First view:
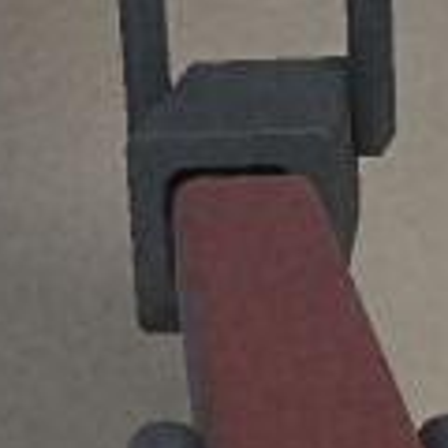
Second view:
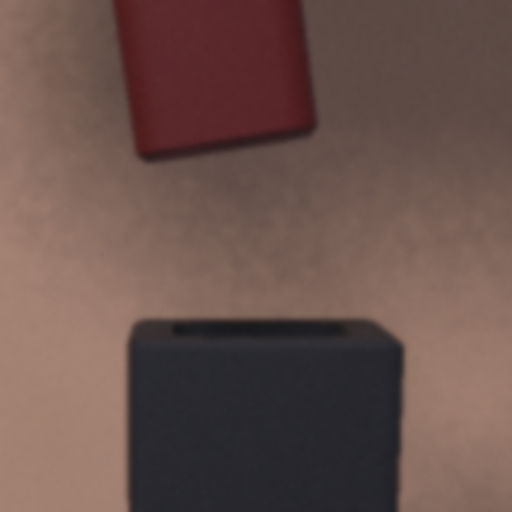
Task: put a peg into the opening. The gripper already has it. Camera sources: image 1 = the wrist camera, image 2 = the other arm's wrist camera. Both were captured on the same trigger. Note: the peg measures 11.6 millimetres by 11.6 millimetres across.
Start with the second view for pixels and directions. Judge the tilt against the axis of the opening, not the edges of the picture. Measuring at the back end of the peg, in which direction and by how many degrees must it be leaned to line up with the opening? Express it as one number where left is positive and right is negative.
-9°

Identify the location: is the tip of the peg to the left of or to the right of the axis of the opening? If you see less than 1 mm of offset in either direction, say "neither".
left

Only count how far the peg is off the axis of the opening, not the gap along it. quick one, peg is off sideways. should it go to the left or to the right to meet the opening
to the right

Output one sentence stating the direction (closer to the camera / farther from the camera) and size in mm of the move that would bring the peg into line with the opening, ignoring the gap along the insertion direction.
Move it 1.6 mm farther from the camera.

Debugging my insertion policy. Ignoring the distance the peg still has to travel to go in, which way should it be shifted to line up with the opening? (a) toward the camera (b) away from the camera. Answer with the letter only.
b

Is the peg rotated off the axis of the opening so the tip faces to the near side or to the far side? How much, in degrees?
near side, 2°

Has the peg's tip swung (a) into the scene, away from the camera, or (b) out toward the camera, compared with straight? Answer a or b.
b

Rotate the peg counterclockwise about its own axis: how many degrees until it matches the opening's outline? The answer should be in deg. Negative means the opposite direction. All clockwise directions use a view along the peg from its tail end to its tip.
2
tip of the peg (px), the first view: (246, 246)
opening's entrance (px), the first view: (232, 234)
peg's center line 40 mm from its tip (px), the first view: (287, 403)
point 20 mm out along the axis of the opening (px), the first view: (207, 289)
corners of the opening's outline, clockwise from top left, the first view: (160, 168), (298, 163), (304, 299), (168, 303)
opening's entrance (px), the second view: (260, 329)
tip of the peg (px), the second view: (227, 147)
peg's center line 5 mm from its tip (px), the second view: (216, 66)
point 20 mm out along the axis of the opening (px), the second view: (264, 12)
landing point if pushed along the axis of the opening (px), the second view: (226, 331)
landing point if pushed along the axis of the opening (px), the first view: (259, 216)

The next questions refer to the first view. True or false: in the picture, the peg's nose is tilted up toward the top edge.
True

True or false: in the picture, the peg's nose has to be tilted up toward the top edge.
False
